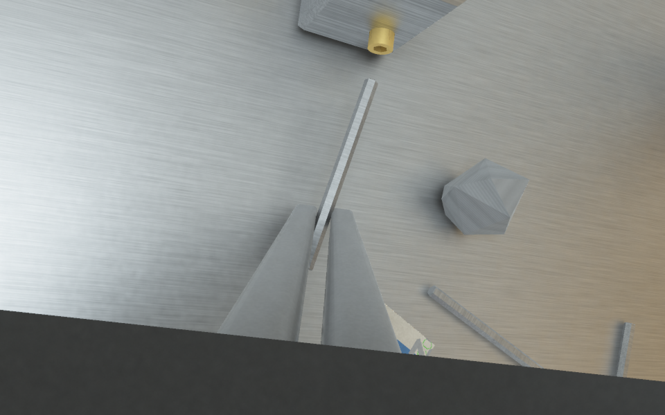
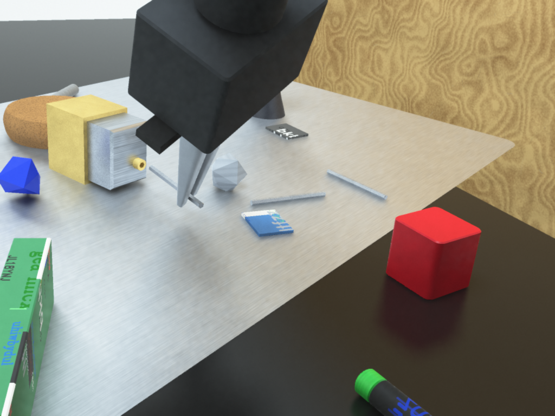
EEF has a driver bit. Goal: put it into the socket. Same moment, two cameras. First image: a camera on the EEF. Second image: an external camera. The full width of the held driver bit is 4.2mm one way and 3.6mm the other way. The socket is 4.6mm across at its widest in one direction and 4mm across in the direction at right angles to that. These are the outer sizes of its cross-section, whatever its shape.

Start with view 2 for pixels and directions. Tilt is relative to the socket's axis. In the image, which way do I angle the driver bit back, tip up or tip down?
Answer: Tip down
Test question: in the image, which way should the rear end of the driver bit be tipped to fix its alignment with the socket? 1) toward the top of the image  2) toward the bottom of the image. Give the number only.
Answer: 1
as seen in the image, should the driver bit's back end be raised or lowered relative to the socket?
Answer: it should be raised.
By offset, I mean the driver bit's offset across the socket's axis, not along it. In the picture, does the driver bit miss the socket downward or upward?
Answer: It misses upward in the picture.
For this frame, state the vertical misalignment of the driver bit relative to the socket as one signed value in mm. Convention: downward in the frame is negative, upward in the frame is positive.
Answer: +0.9 mm
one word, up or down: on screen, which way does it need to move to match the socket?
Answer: down
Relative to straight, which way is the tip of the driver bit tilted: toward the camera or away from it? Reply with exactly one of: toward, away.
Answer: away
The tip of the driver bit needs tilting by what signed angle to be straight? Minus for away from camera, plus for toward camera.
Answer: +7.1°
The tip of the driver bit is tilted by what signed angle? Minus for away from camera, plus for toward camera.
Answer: -7.1°
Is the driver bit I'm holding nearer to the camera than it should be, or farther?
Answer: It's nearer than it should be.
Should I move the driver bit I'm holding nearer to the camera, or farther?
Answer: I should move it farther.
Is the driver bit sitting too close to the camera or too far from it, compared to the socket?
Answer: Too close
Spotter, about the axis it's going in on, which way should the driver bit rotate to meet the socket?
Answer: Clockwise
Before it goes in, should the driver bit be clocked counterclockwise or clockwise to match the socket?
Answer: clockwise
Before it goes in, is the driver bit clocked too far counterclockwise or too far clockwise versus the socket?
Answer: counterclockwise
